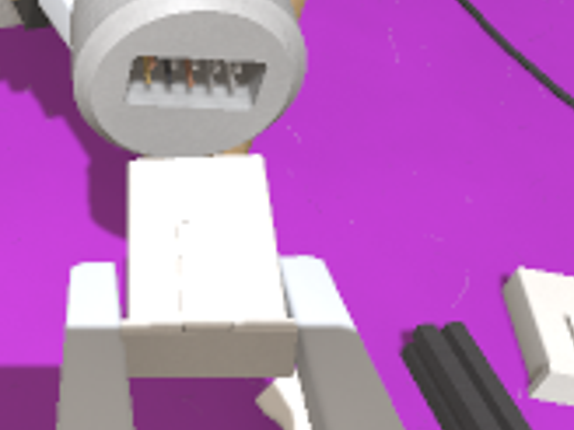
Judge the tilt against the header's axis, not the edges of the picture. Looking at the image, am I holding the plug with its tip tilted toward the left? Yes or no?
No
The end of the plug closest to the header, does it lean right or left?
It leans right.
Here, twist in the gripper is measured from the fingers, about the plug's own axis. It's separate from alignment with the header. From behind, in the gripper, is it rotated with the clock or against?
against
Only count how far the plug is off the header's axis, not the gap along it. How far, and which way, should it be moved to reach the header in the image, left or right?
2.1 mm right
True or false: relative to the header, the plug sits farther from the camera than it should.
True
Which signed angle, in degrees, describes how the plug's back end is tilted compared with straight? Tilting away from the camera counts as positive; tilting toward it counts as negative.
-3.1°
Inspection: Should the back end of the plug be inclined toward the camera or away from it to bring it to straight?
The back end should be inclined 3.1° away from the camera.
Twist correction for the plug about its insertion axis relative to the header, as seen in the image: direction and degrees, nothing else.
clockwise 12.3°
